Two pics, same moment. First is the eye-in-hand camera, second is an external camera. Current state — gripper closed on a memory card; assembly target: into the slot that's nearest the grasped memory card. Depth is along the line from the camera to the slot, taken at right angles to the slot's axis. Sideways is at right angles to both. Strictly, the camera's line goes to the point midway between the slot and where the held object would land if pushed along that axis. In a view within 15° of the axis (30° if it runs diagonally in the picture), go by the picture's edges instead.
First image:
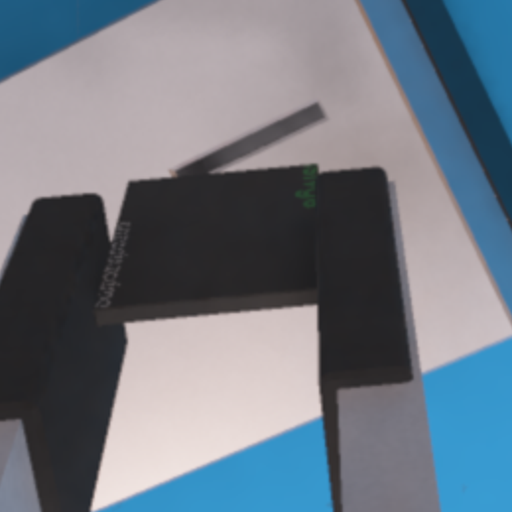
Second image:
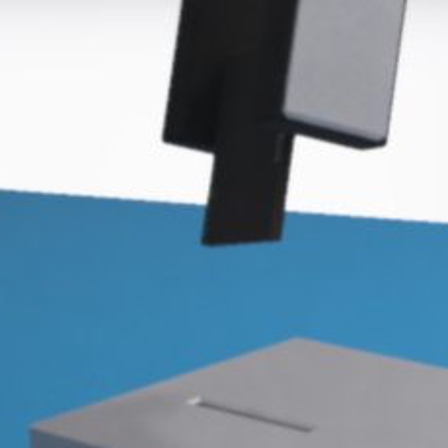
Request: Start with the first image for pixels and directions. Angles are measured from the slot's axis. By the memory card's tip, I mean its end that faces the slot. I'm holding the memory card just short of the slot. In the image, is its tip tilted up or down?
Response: Up
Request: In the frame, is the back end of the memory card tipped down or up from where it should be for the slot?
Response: down
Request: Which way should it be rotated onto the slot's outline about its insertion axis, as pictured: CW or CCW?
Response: CCW
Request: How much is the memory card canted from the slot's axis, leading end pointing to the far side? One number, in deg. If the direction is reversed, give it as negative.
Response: 5
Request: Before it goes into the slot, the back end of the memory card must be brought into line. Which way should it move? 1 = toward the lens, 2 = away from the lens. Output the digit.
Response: 2
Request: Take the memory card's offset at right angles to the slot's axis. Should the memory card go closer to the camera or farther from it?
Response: Farther
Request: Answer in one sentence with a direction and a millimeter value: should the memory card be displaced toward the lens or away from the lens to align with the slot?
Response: It should be displaced 4.2 mm away from the lens.
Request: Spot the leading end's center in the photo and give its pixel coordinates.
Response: (224, 178)
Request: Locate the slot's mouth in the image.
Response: (247, 144)
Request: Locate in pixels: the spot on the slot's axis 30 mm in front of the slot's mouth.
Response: (179, 180)
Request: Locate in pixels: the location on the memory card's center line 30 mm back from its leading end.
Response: (209, 298)
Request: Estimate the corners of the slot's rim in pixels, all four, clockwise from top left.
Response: (173, 171), (316, 102), (324, 117), (180, 186)
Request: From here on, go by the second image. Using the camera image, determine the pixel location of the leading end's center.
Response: (239, 243)
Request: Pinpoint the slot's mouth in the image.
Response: (251, 414)
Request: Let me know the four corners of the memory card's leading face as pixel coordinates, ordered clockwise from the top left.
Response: (200, 245), (269, 239), (281, 241), (211, 247)
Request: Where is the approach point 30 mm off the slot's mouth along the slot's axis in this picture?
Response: (250, 230)
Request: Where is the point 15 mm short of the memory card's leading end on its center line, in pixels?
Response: (252, 151)
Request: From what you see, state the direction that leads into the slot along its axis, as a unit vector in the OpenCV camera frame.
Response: [-0.02, 0.97, 0.23]
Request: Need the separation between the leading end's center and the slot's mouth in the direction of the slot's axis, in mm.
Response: 27.0 mm
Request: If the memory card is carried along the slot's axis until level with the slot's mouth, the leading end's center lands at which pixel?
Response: (240, 405)
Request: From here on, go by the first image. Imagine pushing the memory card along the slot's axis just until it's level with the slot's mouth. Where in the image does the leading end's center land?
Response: (280, 146)
